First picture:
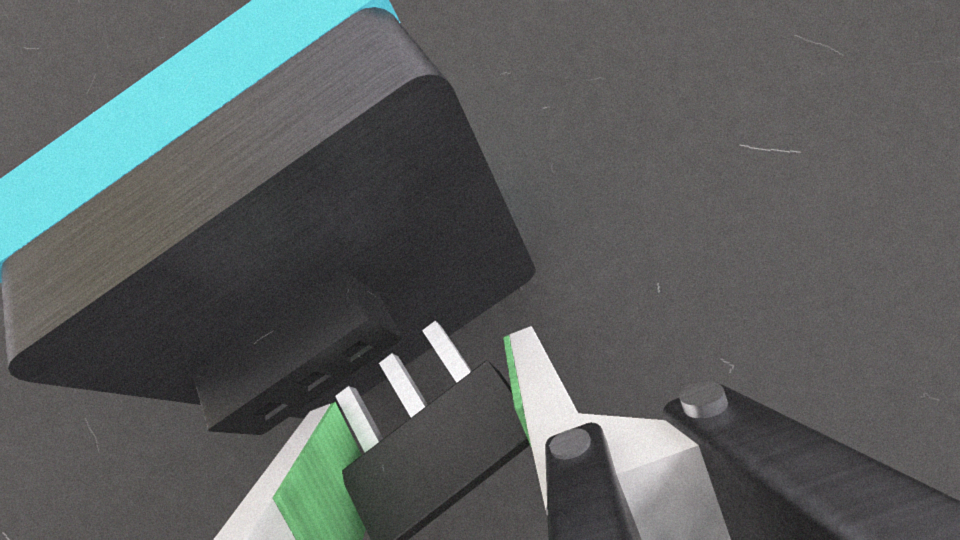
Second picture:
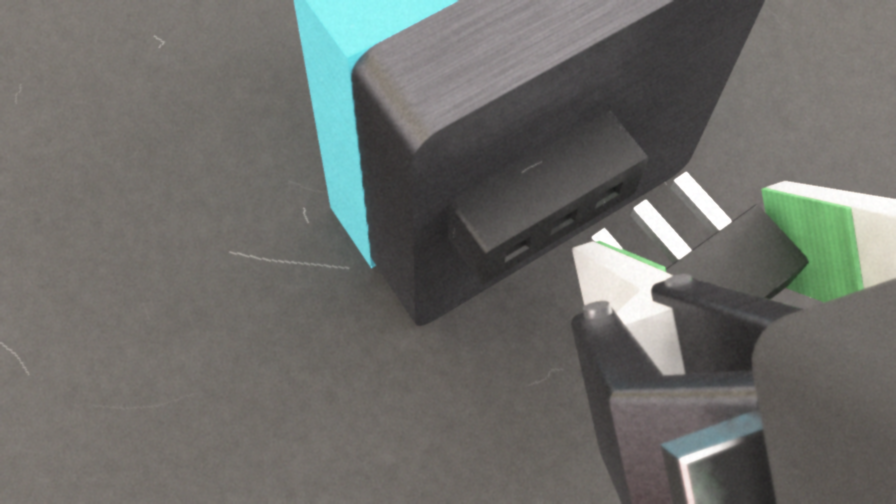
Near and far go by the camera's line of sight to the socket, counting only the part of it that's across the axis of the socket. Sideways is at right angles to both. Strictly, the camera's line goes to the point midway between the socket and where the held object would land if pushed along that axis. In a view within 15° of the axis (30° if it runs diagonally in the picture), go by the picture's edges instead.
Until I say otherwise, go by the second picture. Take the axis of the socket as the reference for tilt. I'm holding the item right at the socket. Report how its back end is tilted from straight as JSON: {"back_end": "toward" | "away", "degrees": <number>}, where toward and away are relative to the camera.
{"back_end": "away", "degrees": 2}
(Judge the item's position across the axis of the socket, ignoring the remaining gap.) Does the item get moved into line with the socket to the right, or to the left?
left
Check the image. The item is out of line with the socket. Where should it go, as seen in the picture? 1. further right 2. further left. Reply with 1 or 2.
2
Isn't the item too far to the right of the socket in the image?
Yes
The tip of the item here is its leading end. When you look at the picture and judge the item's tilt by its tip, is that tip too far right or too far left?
The tip is too far left.
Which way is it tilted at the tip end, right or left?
left
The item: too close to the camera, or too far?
Too far
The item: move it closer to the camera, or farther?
Closer
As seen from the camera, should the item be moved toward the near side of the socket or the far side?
near
